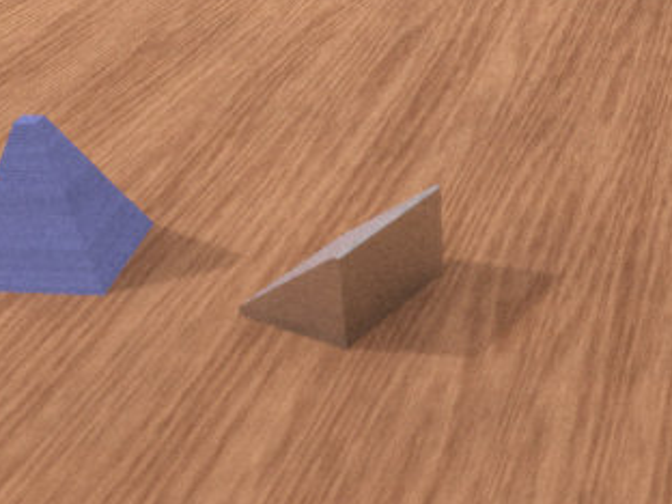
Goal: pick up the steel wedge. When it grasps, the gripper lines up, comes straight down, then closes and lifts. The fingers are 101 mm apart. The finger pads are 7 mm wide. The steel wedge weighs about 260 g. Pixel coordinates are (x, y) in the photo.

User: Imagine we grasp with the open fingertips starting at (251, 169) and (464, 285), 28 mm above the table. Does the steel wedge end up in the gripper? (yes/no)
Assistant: no
